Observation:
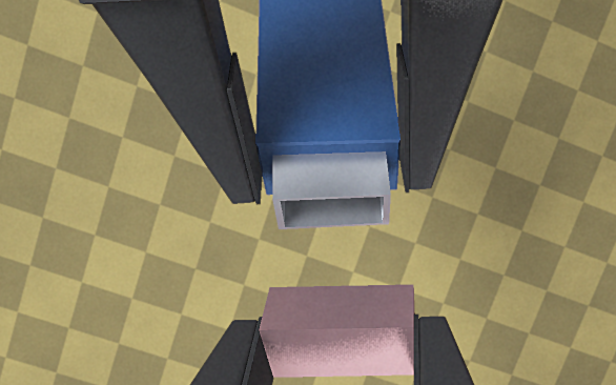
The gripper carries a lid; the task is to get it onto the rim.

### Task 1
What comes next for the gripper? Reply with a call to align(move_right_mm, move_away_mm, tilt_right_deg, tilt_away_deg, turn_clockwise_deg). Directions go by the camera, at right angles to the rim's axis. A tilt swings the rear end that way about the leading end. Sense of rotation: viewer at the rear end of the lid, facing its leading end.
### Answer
align(-1.6, -3.9, 7, 15, 5)

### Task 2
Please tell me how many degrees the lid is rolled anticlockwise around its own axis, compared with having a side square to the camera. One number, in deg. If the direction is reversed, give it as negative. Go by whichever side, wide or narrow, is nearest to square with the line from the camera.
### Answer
10.7

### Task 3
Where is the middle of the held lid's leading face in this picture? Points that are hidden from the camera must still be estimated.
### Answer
[345, 309]

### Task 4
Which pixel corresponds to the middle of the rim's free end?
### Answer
[333, 212]

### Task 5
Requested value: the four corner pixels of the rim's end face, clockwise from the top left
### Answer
[272, 199], [390, 194], [389, 224], [278, 229]

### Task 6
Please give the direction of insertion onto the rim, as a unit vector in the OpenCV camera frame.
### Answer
[-0.12, -0.85, 0.51]

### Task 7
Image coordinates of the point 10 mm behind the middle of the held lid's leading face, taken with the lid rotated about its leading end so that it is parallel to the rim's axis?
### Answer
[347, 345]

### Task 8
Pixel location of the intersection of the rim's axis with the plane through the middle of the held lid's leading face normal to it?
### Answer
[338, 302]
